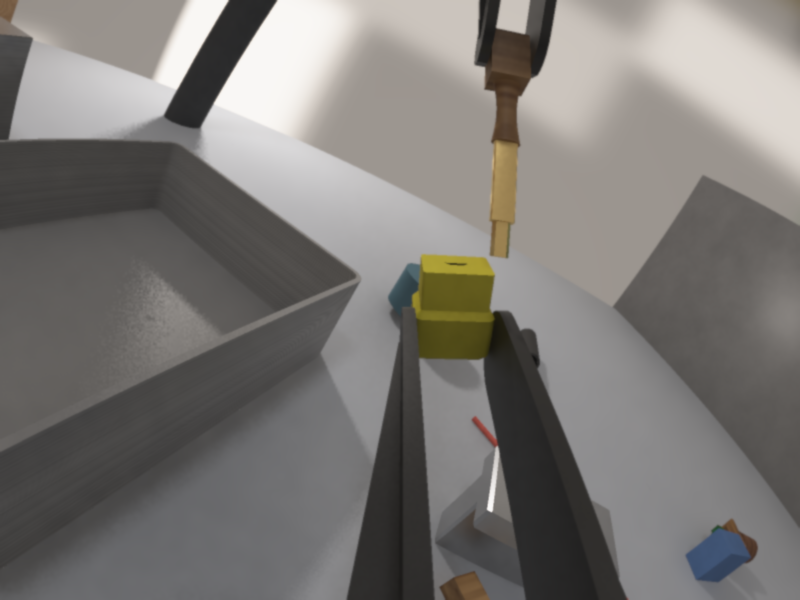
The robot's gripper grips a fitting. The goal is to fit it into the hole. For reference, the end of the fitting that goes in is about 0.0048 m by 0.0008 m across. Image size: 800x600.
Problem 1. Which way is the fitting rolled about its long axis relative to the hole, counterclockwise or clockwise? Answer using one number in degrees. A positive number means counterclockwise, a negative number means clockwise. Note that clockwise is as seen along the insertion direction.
-1
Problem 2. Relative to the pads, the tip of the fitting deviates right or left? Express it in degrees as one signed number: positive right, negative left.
3
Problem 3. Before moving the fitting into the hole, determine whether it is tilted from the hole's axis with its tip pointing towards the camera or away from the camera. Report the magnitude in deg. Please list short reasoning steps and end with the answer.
If it were straight, the fitting would be seen about 71° from end-on
It's seen about 103° from end-on
Its tail end leans 103 - 71 = 32° away from the camera, so its tip points towards the camera
Answer: 32 deg towards
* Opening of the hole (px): [456, 264]
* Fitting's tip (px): [499, 257]
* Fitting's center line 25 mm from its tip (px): [505, 162]
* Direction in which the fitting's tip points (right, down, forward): [-0.12, 0.99, -0.09]
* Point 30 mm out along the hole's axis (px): [468, 140]
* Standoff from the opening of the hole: 3.4 mm
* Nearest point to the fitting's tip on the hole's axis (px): [458, 251]
